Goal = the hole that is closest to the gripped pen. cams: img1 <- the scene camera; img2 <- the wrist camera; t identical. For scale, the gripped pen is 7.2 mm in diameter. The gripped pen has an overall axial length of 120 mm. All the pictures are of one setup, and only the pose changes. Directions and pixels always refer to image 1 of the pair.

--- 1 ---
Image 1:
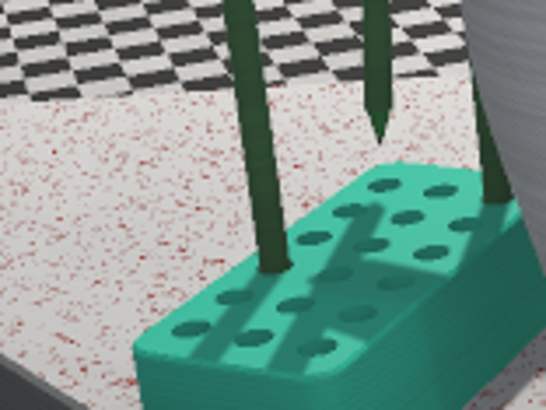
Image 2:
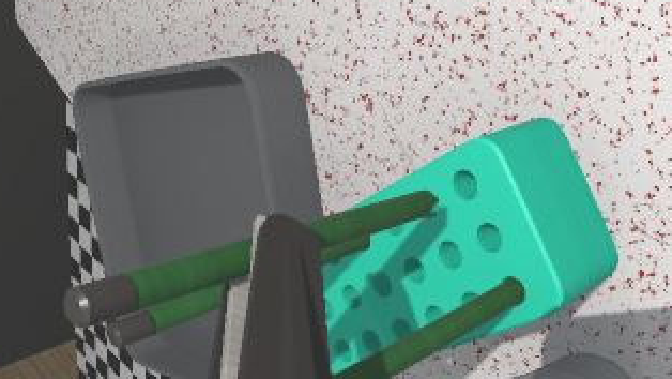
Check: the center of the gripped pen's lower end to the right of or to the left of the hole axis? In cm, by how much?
0.0 cm
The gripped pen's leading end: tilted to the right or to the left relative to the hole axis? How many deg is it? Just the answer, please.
Left, 4.9°
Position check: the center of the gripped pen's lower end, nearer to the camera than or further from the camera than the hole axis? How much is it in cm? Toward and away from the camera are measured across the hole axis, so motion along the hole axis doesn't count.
Nearer, 0.1 cm
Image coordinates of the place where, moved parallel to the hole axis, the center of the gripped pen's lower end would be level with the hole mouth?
[385, 187]

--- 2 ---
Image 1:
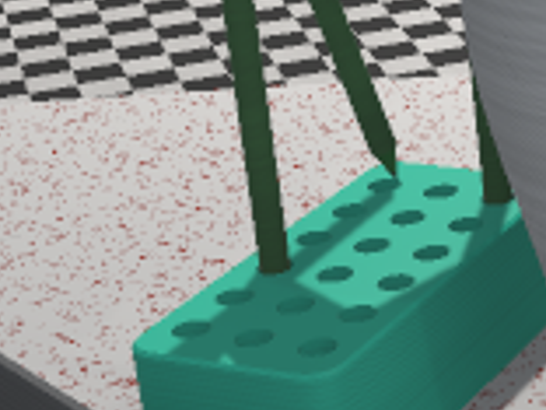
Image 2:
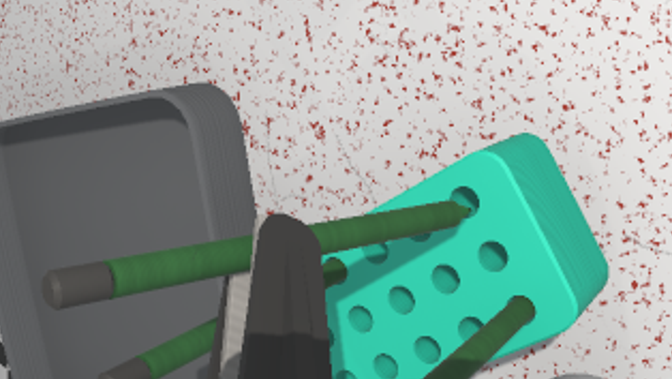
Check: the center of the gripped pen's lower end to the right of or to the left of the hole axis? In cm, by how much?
Right, 0.3 cm
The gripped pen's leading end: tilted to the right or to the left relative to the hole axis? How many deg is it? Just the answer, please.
Right, 13.7°
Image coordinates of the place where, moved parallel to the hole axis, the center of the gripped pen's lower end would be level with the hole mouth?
[396, 183]
